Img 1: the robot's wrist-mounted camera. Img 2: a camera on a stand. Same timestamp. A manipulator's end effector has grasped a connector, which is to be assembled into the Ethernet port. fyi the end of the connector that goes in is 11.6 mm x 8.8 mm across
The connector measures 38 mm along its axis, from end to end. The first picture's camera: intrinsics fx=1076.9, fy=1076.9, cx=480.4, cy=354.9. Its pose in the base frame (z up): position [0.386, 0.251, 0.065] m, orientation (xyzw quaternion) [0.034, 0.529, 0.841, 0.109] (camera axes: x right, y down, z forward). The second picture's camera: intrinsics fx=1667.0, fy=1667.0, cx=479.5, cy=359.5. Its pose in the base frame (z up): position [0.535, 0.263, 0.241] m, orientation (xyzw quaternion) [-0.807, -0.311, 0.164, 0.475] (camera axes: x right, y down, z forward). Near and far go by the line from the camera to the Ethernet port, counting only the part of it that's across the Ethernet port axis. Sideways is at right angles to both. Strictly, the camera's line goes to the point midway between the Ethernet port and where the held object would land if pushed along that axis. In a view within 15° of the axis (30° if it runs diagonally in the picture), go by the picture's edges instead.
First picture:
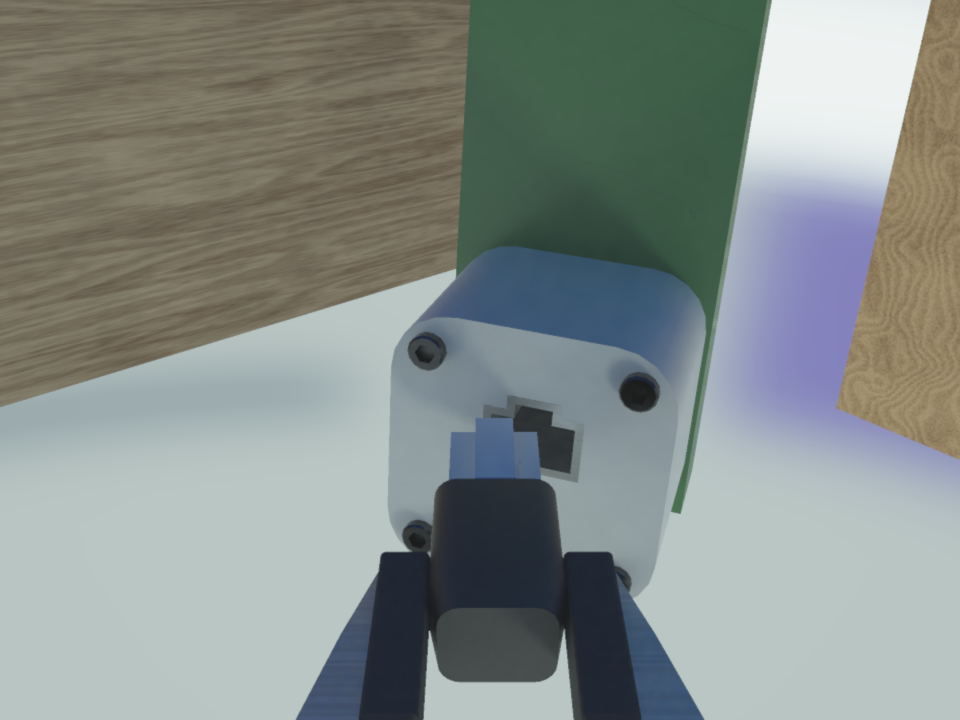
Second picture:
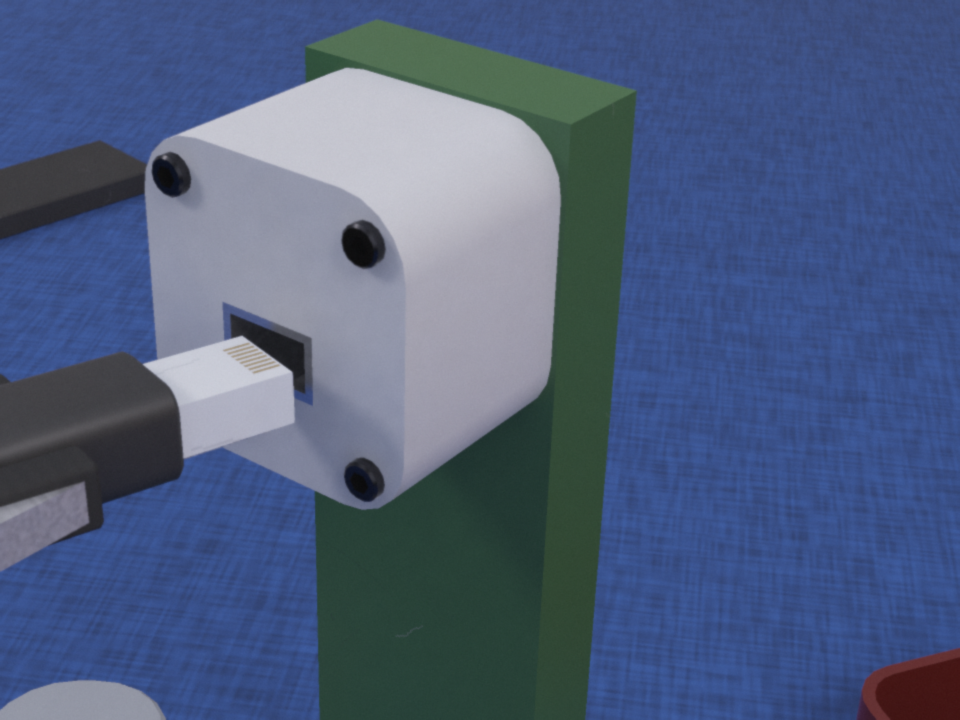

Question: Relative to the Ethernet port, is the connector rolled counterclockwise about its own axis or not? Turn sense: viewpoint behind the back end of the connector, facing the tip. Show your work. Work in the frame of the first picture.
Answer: Across its tip, its midline runs from (451, 451) to (536, 451)
Matched to the Ethernet port, that would run from (451, 449) to (536, 453)
So it's rolled about 3° counterclockwise
So: yes
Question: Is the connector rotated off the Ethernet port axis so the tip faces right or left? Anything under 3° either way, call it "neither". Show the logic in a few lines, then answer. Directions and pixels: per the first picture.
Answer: Tip at (493, 451)
30 mm back along its center line: (496, 594)
If it were straight, that would be at (416, 579)
The difference has a component of 76.7 px right
At about 8.95 px/mm, that's 76.7 / 8.95 = 8.6 mm
Its back end leans asin(8.6 / 30) = 17° that way, so its tip points left
So: left
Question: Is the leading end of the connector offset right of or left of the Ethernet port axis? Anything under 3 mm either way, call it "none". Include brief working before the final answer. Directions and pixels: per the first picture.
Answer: Tip at (493, 451), Ethernet port at (530, 443)
Gap along the axis ≈ 4.2 mm
Pushed straight in, it lands at (502, 437)
Its miss has a component of 27.8 px left
Scale that way ≈ 7.18 px/mm
Offset = 27.8 / 7.18 = 3.9 mm
So: left
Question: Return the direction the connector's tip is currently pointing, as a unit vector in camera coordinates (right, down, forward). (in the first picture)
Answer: [0.00, -0.45, 0.89]
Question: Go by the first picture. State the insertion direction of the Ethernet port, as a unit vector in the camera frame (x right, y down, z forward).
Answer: [0.30, -0.40, 0.86]
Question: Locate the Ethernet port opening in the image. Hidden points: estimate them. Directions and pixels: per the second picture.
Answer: (267, 353)
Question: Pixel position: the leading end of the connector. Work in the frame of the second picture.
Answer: (269, 378)
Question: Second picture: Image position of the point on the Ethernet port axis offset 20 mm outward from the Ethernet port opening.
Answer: (146, 421)
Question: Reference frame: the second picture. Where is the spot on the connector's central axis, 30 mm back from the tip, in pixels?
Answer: (27, 451)
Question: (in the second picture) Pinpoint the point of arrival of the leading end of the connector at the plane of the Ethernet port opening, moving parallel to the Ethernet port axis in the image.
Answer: (293, 364)
